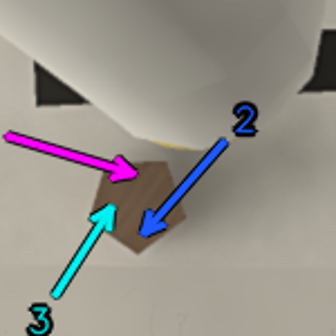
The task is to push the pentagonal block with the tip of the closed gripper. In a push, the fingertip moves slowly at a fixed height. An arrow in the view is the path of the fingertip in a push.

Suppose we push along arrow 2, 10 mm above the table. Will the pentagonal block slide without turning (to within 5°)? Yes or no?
No
